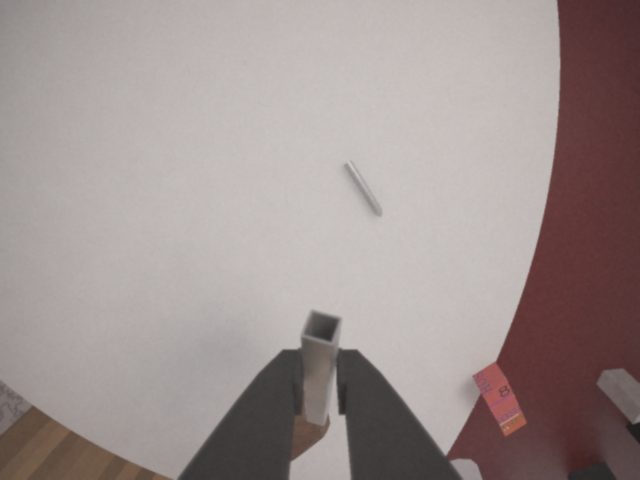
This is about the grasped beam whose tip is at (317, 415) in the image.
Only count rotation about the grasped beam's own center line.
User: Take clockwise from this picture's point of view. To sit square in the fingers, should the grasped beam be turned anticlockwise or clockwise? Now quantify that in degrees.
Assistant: anticlockwise, 17.8°
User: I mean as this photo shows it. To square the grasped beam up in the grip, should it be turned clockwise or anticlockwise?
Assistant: anticlockwise
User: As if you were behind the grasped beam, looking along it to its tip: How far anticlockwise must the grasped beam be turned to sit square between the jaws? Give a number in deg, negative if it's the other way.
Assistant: +17.8
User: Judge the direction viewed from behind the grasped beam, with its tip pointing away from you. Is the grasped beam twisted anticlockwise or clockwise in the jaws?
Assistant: clockwise
